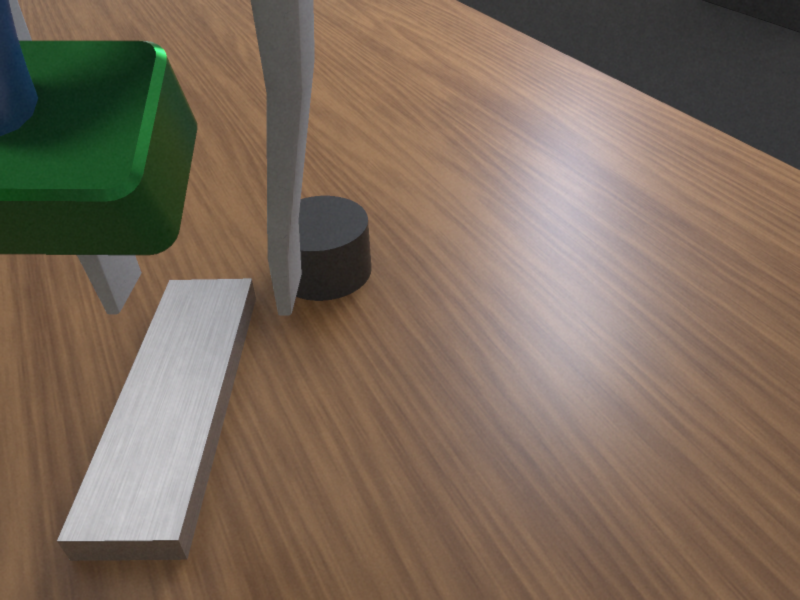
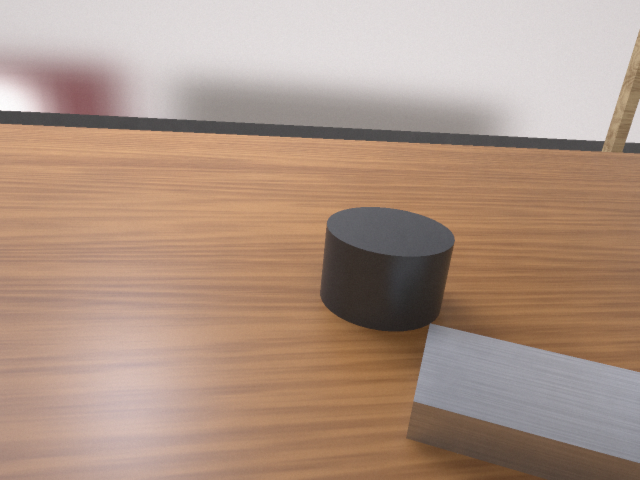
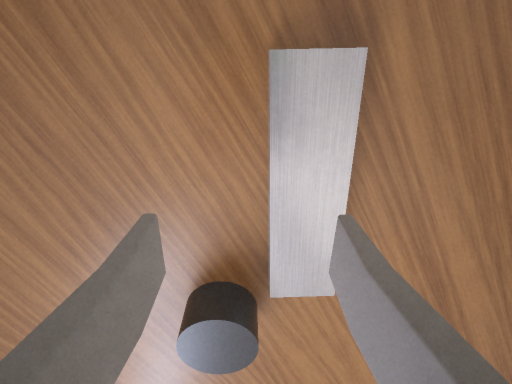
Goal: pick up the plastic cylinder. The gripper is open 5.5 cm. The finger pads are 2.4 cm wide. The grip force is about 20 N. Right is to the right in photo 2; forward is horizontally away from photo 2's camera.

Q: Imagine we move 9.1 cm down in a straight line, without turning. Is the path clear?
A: No.
